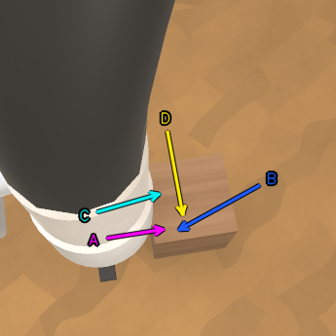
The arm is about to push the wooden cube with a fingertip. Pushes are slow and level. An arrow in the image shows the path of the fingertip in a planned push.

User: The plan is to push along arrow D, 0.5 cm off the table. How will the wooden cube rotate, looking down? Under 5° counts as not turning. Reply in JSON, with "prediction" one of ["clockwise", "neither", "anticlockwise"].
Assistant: {"prediction": "neither"}
